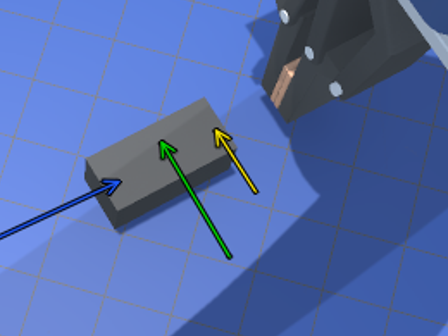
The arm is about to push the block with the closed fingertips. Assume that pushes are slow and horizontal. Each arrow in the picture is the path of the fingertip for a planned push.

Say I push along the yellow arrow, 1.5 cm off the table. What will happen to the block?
It slides, and turns counterclockwise by about 35° (seen from above).
